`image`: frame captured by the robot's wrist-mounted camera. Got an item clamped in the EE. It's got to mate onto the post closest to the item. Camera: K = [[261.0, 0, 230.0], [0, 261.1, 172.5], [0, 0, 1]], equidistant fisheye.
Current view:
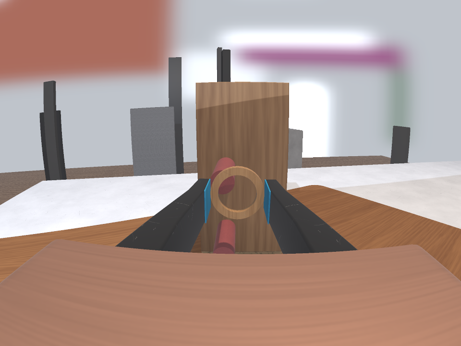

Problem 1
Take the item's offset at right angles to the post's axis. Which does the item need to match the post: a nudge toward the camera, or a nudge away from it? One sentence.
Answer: It needs a nudge toward the camera.
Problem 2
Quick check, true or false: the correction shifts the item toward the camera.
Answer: True
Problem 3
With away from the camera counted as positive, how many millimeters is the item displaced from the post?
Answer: 4.2 mm
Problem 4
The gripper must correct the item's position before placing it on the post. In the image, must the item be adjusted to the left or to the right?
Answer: To the left
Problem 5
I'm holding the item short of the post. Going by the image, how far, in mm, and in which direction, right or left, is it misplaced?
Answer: 9.6 mm, right
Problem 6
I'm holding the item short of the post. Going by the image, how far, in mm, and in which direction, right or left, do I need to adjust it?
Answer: 9.6 mm, left
